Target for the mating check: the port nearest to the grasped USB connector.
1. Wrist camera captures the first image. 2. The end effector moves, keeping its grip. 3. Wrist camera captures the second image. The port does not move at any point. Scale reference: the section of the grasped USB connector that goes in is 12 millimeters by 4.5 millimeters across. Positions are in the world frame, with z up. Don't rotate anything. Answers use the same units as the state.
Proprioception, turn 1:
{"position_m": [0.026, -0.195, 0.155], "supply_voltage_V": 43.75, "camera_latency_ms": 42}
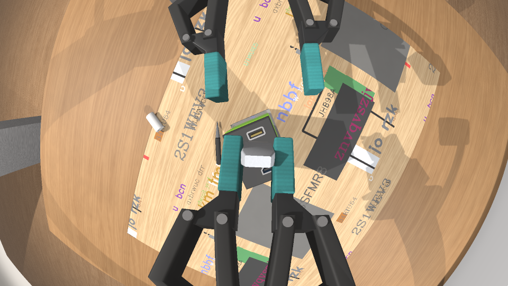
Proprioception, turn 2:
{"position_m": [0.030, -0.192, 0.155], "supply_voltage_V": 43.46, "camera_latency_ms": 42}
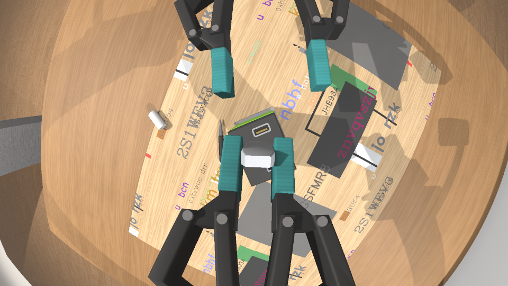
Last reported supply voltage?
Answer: 43.46 V

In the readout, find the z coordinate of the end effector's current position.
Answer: 0.155 m

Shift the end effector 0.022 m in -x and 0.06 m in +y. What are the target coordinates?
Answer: [0.008, -0.132, 0.155]
